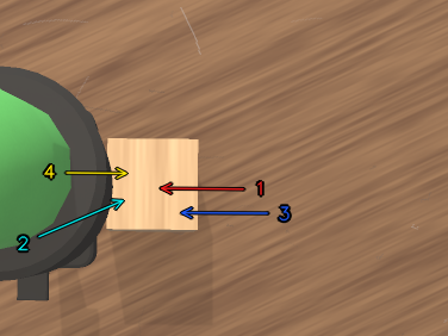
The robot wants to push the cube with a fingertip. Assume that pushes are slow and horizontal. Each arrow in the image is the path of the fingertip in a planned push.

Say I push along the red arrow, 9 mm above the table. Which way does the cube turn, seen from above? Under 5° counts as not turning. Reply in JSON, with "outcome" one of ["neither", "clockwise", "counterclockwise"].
{"outcome": "neither"}
